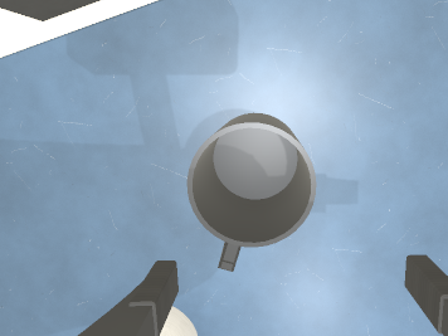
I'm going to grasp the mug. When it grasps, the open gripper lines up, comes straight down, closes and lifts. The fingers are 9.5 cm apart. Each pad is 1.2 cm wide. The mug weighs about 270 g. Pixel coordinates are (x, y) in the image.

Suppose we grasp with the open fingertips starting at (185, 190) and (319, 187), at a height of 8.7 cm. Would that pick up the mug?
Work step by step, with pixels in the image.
Way in: clear.
The fingers overlap it by 1.4 cm from their tips.
Width at the pads: 8.4 cm
Once gripped, the pads press on it head-on.
Weight: about 270 g
Center of mass: (252, 174), 0.2 cm horizontally from the middle of where it's gripped
The pads can hold that.
Answer: Yes
